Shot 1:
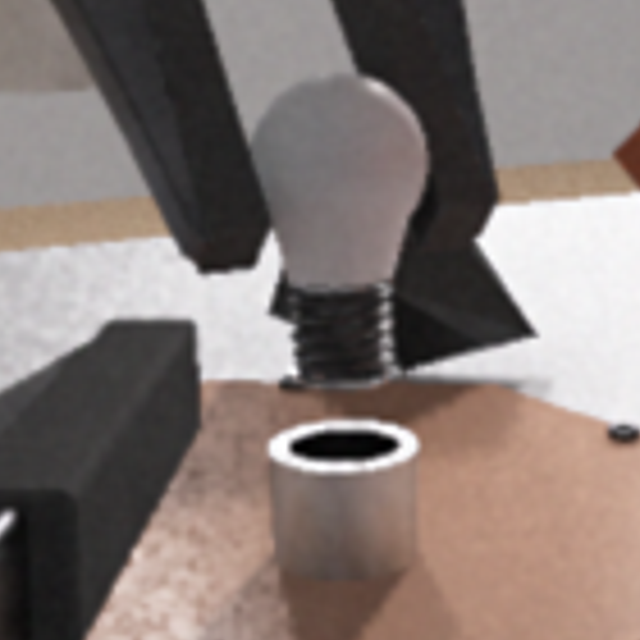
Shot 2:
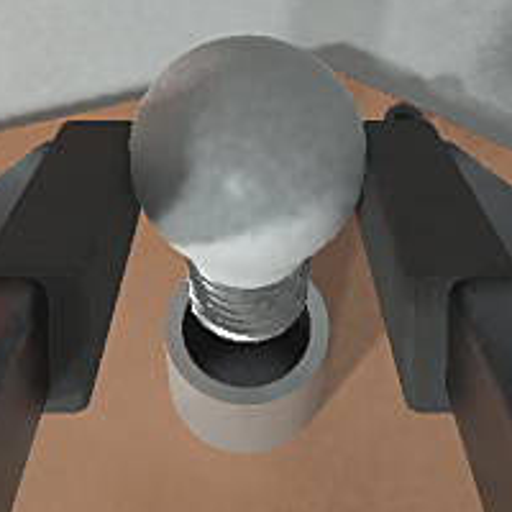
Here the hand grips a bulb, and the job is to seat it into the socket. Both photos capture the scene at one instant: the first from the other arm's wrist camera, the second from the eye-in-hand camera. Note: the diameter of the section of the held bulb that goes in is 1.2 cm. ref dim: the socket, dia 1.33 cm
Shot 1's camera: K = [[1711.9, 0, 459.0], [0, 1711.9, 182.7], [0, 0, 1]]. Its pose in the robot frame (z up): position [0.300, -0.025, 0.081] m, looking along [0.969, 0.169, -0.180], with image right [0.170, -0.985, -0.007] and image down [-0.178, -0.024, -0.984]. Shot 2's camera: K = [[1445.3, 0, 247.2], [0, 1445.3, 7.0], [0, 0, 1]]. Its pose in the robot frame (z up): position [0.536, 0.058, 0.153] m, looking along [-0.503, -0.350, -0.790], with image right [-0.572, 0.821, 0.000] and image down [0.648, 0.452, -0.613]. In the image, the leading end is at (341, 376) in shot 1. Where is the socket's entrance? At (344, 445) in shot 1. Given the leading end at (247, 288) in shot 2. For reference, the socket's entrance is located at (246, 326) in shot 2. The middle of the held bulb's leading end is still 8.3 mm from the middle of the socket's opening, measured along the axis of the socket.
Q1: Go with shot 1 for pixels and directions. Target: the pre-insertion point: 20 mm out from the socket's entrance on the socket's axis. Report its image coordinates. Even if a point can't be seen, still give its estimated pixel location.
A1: (340, 276)

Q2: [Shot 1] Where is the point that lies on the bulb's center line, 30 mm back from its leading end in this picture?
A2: (336, 116)

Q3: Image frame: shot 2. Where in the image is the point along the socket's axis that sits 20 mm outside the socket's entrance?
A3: (246, 230)

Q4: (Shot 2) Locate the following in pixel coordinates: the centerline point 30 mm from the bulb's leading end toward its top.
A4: (247, 119)

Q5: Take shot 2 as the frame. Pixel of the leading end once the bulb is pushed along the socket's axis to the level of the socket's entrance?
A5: (247, 325)

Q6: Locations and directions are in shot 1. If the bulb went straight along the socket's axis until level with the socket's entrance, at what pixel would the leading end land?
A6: (343, 445)
